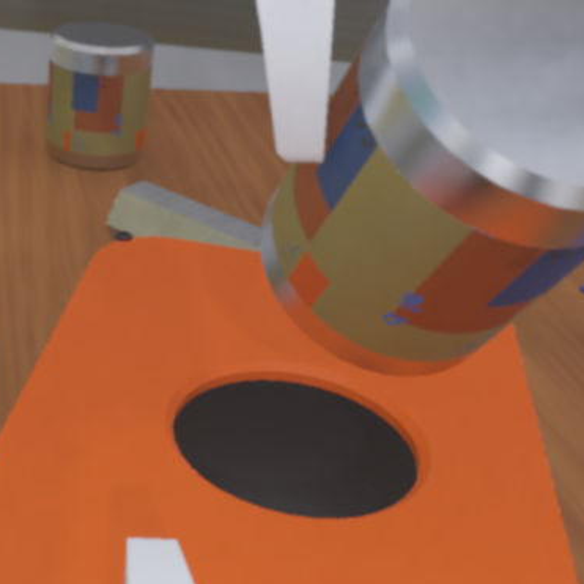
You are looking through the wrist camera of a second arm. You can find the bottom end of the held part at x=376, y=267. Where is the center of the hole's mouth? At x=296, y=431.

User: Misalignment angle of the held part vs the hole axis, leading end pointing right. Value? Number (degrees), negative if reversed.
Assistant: -16
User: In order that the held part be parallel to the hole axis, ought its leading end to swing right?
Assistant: yes
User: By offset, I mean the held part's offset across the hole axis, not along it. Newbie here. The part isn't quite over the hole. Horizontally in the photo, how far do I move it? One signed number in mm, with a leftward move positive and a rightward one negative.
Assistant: +7.2 mm
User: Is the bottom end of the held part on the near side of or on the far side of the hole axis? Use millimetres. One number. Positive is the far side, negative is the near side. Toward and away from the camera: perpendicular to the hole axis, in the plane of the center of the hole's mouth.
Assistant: -1.6
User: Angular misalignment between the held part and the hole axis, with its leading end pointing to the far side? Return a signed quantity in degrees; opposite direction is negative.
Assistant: +28
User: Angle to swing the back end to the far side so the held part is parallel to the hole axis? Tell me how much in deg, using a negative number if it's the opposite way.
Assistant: +28
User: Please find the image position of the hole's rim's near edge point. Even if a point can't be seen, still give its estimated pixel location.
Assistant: x=276, y=505
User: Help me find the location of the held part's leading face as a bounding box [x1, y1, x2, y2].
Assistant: [268, 173, 482, 370]
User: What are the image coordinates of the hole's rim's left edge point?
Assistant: x=177, y=403
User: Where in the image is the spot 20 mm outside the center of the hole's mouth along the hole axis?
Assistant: x=315, y=343
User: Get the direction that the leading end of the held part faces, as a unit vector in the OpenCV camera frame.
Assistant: [-0.19, 0.42, 0.89]
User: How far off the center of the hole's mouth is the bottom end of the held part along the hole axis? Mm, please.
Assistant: 37.9 mm
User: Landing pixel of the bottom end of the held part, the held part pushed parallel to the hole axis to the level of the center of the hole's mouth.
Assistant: x=332, y=444
